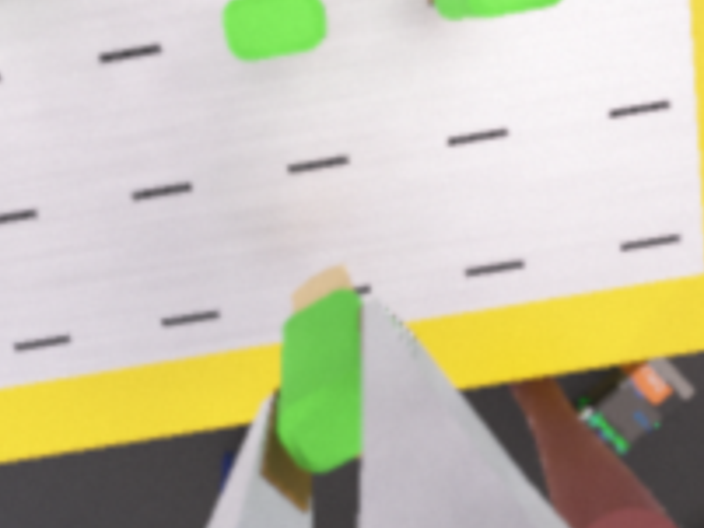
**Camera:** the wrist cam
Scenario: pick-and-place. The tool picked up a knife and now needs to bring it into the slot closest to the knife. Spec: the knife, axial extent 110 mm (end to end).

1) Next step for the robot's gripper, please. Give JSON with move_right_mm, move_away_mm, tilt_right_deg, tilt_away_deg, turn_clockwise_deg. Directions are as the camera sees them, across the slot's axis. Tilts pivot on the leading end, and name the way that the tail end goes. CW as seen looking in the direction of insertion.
{"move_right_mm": 6.2, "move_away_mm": 9.0, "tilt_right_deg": -3, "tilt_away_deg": 4, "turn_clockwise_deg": 20}
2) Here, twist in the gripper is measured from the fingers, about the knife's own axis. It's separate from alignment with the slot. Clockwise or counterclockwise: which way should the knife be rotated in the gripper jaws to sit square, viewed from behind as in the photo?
Counterclockwise
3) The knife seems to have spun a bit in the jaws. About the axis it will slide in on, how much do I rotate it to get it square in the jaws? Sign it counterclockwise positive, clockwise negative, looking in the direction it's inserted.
15°
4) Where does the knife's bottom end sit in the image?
(318, 274)
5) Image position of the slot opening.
(341, 293)
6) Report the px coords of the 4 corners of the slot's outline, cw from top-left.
(311, 294), (370, 284), (371, 293), (312, 303)
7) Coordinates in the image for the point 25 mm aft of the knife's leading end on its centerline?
(321, 295)
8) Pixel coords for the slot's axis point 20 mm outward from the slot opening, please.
(341, 315)
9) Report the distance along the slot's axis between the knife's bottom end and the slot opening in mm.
Unclear from this far: about 0 to 22 mm. A closer look would help.
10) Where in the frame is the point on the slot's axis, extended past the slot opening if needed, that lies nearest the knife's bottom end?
(341, 308)
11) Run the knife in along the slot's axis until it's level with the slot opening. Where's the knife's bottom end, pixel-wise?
(319, 261)
